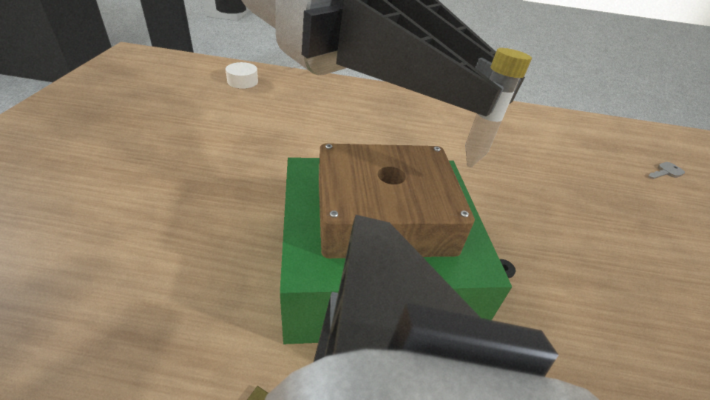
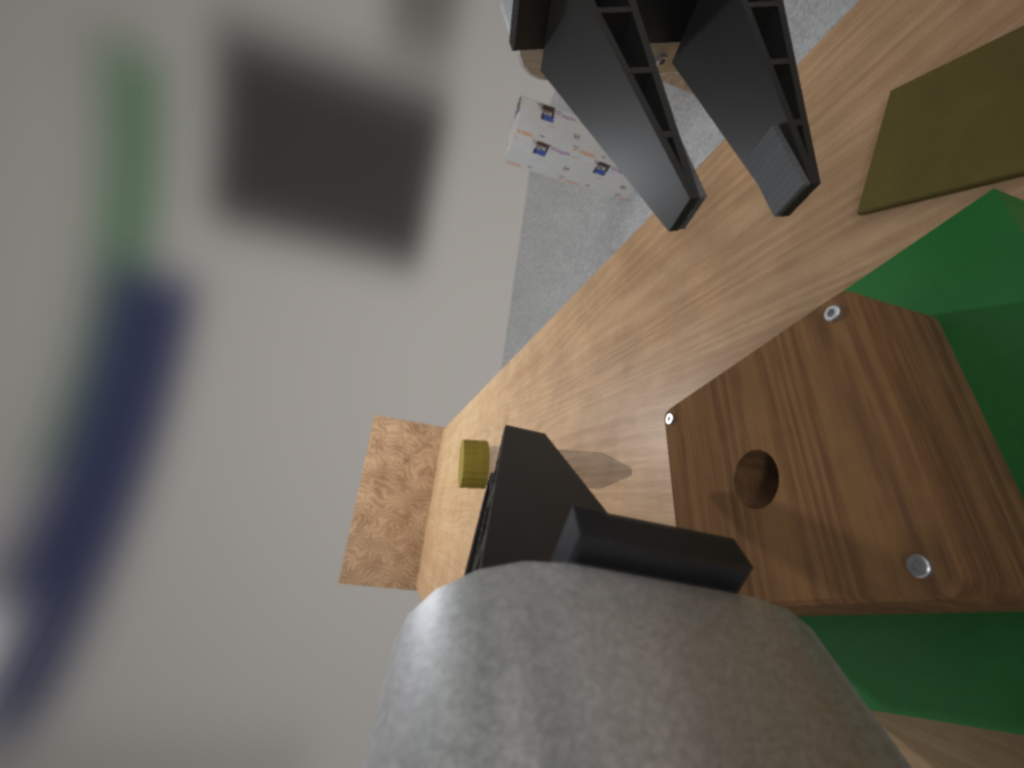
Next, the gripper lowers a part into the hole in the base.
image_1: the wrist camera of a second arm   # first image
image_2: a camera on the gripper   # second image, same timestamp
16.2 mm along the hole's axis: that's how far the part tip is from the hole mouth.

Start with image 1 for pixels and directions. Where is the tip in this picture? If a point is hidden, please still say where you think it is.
(469, 165)
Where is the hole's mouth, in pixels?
(391, 175)
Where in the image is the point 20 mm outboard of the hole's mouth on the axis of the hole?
(397, 146)
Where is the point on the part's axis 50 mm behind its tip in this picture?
(505, 75)
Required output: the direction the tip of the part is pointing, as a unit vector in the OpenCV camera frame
[-0.16, 0.79, 0.59]
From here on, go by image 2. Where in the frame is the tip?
(630, 471)
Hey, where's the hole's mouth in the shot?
(755, 479)
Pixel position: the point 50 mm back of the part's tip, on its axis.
(491, 464)
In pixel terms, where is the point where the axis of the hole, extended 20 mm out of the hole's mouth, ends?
(693, 468)
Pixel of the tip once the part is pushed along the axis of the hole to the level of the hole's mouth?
(669, 478)
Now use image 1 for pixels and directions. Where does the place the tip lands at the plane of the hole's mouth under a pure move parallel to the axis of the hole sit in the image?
(461, 188)
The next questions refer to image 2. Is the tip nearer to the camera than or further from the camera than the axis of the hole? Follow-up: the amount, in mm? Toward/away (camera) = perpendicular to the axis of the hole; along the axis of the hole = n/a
Further, 40 mm
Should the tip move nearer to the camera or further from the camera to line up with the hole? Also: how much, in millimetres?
Nearer, 40 mm
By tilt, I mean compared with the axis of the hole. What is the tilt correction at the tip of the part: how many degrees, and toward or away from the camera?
2° away from the camera
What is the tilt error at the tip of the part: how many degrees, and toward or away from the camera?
2° toward the camera
